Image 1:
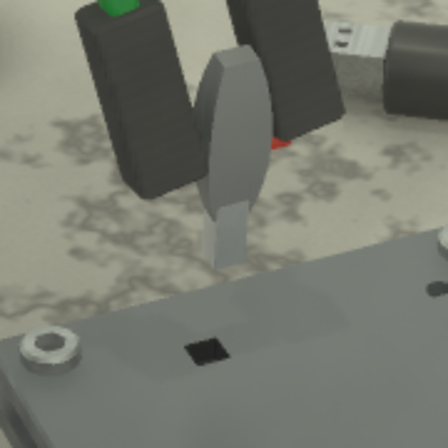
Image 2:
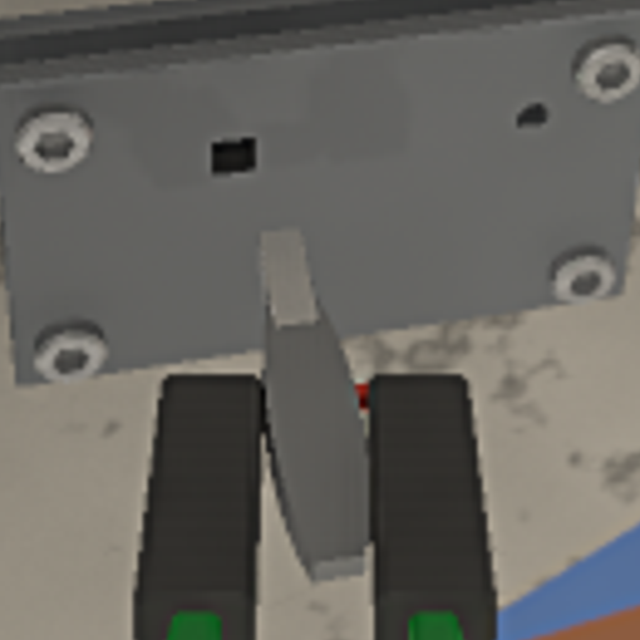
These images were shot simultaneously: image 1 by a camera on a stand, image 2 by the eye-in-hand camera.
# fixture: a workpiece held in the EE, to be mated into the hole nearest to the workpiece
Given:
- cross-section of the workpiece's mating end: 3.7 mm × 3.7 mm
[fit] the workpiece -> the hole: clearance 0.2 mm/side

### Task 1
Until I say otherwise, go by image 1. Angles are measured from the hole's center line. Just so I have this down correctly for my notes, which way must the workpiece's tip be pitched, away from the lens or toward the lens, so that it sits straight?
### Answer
Toward
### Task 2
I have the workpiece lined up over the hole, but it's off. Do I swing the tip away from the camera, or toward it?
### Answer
Toward the camera.
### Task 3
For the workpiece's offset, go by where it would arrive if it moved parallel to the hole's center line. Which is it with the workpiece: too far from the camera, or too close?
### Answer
Too far from the camera, 1.7 mm.
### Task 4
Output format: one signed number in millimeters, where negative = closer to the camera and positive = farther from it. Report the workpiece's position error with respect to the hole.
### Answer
1.7
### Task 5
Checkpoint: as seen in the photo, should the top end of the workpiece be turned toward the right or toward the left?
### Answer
left
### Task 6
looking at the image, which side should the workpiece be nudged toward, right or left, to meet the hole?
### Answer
left
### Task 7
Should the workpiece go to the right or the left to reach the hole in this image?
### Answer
The left
